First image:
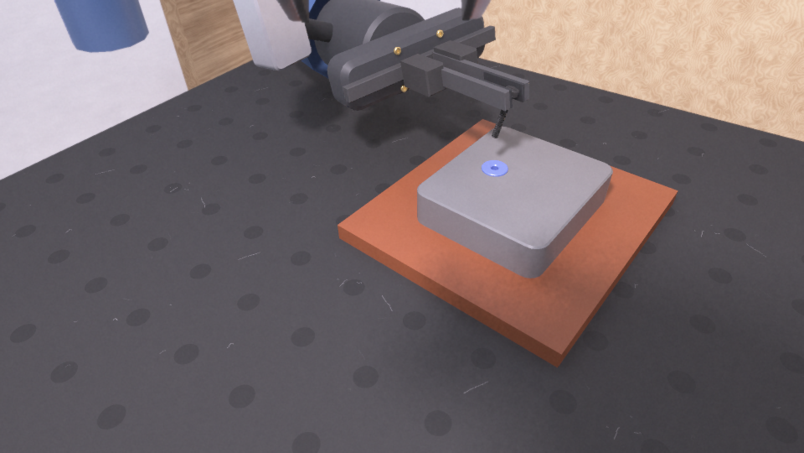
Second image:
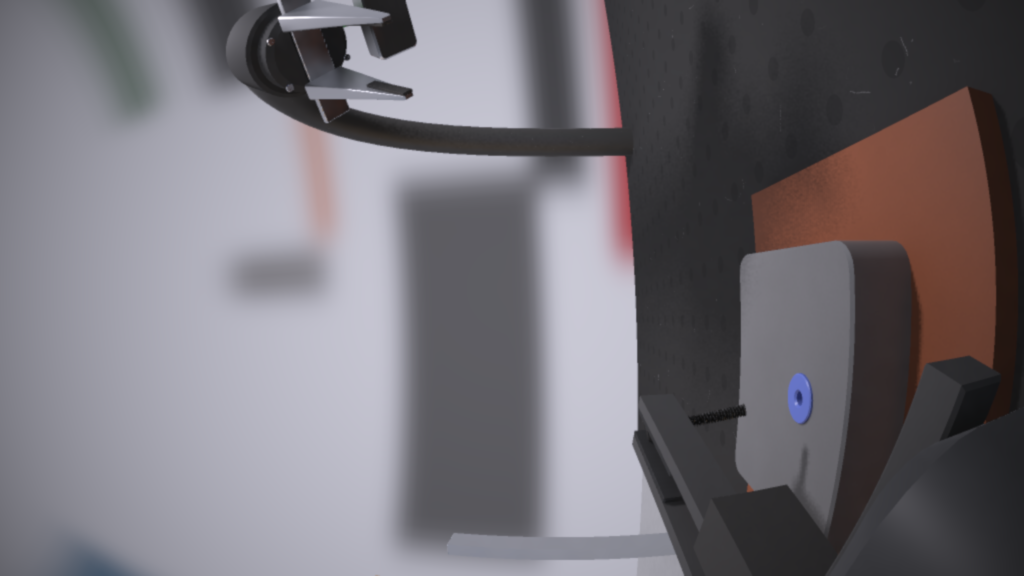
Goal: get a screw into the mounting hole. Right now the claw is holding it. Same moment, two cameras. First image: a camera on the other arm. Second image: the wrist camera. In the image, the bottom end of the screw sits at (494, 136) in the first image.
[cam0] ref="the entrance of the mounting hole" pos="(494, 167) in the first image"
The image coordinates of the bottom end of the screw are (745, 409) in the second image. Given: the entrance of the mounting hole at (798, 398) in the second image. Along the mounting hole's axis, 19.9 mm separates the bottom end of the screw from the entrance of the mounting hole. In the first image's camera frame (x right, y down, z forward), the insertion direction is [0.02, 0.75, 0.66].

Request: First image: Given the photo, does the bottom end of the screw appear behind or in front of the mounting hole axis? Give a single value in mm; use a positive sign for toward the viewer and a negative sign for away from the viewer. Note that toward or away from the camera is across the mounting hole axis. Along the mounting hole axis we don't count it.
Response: -1.9

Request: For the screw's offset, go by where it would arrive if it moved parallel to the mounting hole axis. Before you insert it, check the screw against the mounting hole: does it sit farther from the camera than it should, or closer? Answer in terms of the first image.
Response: Farther

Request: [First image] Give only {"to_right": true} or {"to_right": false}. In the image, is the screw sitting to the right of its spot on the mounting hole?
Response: {"to_right": false}

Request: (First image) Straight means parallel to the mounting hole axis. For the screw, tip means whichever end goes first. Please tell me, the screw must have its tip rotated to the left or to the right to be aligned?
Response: To the right.

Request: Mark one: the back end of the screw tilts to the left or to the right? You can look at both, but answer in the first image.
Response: right

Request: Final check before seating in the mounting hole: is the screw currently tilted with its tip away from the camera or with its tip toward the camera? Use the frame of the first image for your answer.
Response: It is tilted with its tip 5° toward the camera.

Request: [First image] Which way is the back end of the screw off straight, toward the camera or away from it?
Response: Away from the camera, by 5°.

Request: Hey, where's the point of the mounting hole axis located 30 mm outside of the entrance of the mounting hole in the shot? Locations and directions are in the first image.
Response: (499, 123)

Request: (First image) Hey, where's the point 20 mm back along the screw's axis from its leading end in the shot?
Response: (506, 105)

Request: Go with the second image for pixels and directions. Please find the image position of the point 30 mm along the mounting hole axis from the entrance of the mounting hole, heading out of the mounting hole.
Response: (711, 408)

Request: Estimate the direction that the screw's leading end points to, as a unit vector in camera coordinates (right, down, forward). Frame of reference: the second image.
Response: [0.93, -0.21, -0.29]

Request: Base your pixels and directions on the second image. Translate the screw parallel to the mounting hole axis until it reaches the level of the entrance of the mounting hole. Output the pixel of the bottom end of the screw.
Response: (802, 403)

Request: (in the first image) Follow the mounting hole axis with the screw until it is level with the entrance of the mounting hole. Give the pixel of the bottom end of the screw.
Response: (491, 165)

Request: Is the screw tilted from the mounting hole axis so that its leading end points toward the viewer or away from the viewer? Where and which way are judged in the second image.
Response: Toward

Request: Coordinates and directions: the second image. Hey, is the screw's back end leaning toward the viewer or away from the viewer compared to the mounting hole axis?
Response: Away
